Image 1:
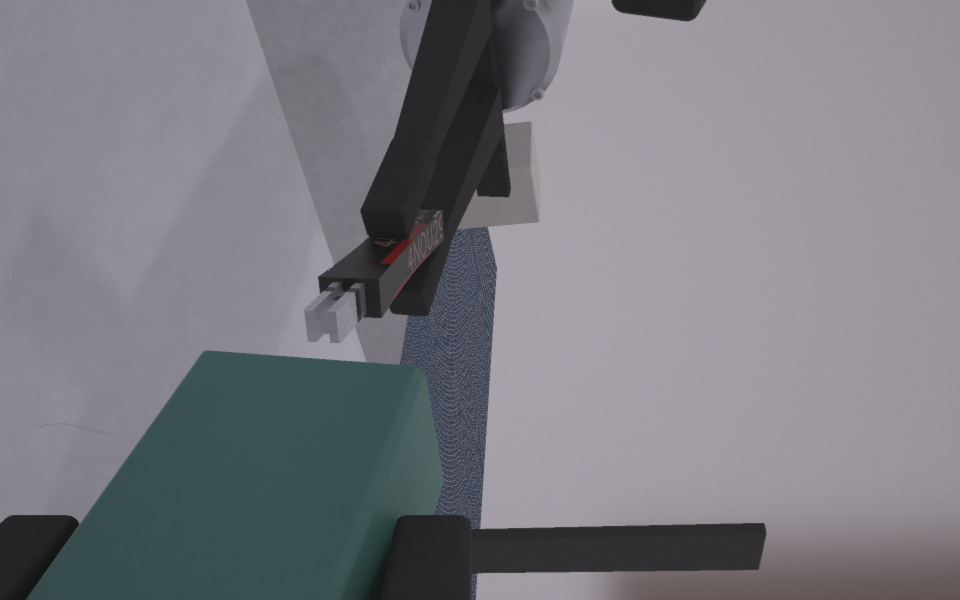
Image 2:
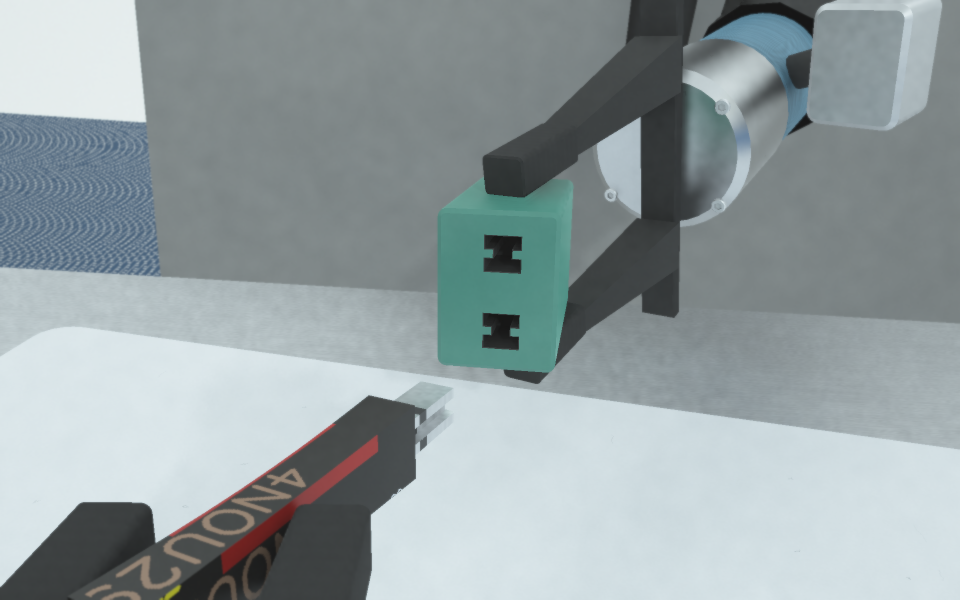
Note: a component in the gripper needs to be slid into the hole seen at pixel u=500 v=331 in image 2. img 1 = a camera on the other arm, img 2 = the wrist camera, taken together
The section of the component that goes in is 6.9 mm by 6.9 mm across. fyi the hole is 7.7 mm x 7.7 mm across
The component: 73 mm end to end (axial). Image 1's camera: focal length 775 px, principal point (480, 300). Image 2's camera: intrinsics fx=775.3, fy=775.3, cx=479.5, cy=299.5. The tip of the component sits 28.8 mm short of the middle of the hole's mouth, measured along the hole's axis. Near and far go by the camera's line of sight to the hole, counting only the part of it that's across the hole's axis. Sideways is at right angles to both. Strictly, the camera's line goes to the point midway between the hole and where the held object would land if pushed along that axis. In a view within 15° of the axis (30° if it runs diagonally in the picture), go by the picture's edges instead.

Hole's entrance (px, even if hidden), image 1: (275, 406)
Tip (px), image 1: (321, 327)
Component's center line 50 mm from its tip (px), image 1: (395, 249)
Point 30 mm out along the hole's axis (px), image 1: (338, 292)
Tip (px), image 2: (438, 400)
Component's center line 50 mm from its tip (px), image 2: (255, 545)
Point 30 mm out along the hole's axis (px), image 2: (478, 382)
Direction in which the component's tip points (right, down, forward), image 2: [0.43, -0.27, 0.86]
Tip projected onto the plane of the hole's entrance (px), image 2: (465, 349)
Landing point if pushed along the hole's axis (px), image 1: (260, 437)
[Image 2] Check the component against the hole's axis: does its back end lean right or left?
Left
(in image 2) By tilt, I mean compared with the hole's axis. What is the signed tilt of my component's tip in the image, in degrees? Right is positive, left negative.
15°
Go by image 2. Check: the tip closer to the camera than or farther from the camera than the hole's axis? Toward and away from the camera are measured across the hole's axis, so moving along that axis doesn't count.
Farther
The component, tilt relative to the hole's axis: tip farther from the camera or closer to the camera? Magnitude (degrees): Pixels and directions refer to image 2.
Closer, 8°
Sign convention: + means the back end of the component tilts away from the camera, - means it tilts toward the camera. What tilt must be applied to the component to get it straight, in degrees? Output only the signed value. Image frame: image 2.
-8
